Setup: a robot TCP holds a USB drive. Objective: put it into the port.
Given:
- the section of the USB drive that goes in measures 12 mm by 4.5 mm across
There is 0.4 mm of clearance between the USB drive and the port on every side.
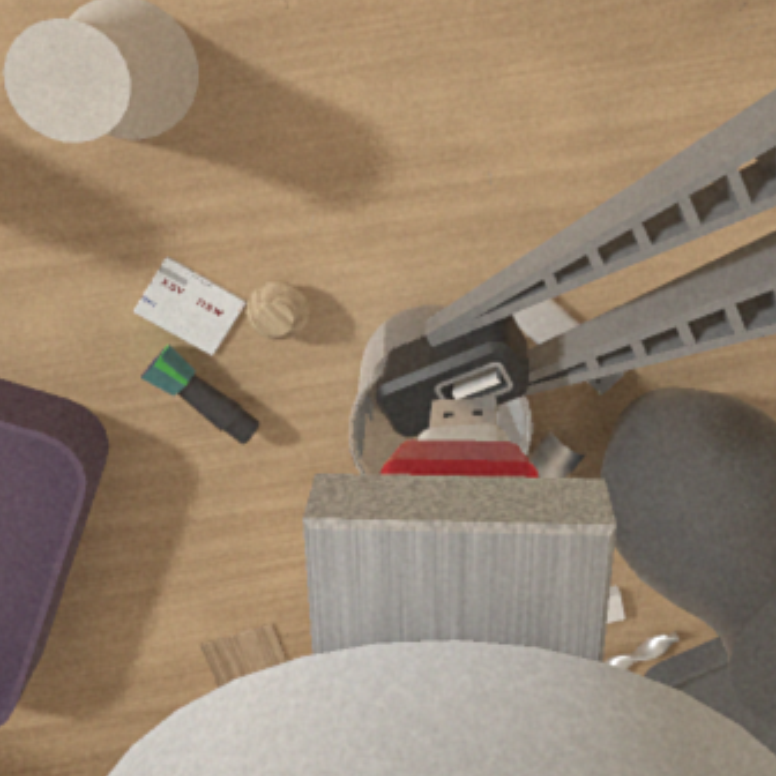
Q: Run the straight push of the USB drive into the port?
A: No. Swing the USB drive's rear end 3° further from the camera, pivoting on its tip. Twist it 21° anticlockwise, as seen from its rear end. Shift the USB drive 1 mm to the right and 1 mm nearer to the camera. Then guide it straight in.
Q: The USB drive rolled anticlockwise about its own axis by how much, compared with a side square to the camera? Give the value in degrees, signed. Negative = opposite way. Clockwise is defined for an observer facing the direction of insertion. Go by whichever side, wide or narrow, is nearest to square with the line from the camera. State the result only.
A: 8
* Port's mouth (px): (473, 387)
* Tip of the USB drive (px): (465, 408)
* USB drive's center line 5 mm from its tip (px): (464, 422)
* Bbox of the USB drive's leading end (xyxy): [432, 395, 497, 420]
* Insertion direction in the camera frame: [0.09, -0.37, 0.92]
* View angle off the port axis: 33°
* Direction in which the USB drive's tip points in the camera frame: [0.06, -0.32, 0.95]
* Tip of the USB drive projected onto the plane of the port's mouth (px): (466, 391)
